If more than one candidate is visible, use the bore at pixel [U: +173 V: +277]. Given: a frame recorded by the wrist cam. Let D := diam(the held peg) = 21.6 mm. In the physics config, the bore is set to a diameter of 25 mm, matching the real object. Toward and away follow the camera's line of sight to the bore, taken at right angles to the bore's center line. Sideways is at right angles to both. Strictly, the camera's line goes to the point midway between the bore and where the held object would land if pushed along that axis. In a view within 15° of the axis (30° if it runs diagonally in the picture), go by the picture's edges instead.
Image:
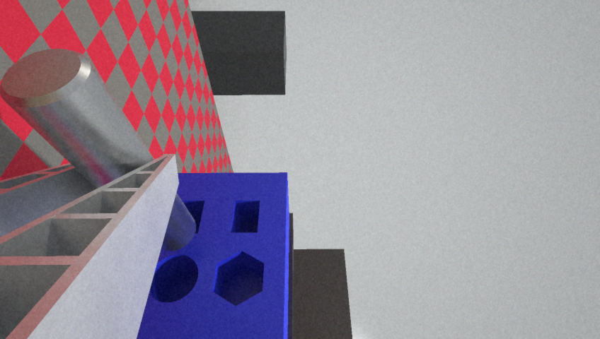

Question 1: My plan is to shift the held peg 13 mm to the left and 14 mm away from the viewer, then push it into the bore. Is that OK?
Not yet. That move goes the wrong way. Swing the held peg's tail end 4° to the right and 4° away from the viewer, pivoting on its tip. Shift the held peg 13 mm to the left and 14 mm toward the viewer. Then push it straight in.
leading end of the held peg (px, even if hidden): [175, 231]
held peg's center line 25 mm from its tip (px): [157, 210]
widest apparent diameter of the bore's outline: 55 px
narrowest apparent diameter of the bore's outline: 43 px
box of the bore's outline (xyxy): [147, 254, 198, 302]
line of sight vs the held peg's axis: 30°
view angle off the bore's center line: 29°
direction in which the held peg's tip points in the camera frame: [0.01, 0.55, 0.84]
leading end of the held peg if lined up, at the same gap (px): [165, 267]
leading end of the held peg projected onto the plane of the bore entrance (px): [182, 242]
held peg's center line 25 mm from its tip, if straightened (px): [159, 205]
